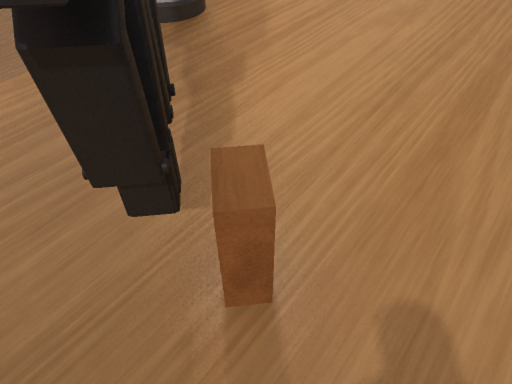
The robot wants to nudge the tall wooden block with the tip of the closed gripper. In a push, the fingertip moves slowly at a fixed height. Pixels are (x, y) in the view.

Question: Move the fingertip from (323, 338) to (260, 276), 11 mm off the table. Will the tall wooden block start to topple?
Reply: No.

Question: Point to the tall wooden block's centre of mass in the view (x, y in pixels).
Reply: (243, 230)
